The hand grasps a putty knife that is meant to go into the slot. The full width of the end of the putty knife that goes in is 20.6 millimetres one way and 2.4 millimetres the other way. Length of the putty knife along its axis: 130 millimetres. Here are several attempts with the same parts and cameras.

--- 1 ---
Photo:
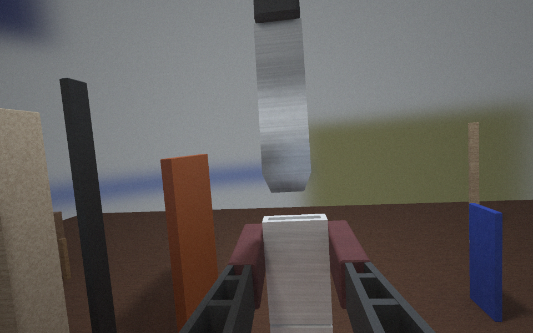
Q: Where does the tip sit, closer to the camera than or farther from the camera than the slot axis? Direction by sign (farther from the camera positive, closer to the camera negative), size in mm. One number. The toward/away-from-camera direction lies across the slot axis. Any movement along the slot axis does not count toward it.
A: 2
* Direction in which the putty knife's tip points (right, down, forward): [0.06, 1.00, -0.03]
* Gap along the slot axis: 11 mm

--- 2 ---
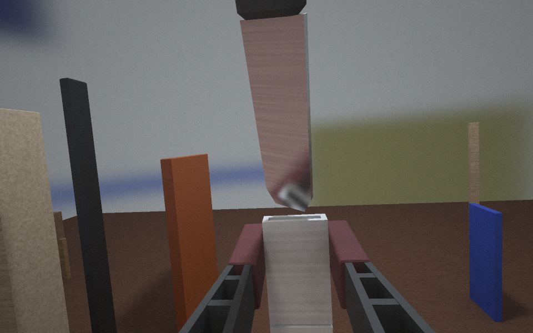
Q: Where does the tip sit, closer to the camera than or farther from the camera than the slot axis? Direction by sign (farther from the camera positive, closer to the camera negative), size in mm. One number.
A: 5
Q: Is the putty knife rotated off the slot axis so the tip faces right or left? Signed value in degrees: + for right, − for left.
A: 1
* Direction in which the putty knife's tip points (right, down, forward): [0.13, 0.82, 0.56]
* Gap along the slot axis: 3 mm
